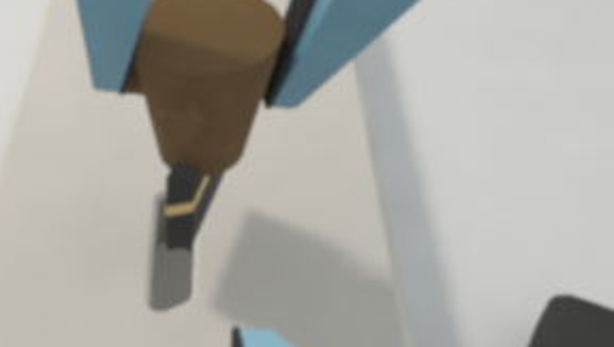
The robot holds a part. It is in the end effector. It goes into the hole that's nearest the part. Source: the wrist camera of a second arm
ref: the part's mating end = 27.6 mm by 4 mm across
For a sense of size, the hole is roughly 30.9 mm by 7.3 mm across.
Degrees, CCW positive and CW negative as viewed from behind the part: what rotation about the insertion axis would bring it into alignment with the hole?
14.7°
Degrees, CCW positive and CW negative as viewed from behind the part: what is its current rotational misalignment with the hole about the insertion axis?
-14.7°
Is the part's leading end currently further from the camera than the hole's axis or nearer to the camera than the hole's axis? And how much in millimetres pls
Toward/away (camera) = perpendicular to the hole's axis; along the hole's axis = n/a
2.7 mm further
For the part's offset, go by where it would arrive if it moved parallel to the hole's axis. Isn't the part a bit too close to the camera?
No
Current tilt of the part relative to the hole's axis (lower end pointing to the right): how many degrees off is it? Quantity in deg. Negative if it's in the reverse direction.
0.0
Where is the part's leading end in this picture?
(199,205)
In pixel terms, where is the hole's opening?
(173,247)
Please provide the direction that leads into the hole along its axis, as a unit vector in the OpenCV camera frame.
[0.01, 0.76, 0.66]
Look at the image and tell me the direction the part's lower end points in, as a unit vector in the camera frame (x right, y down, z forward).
[0.01, 0.76, 0.66]
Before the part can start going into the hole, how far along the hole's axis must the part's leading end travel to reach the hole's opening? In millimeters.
7.9 mm
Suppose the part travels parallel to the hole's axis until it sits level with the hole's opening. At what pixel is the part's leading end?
(197,238)
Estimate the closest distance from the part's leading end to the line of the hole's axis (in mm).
5.1
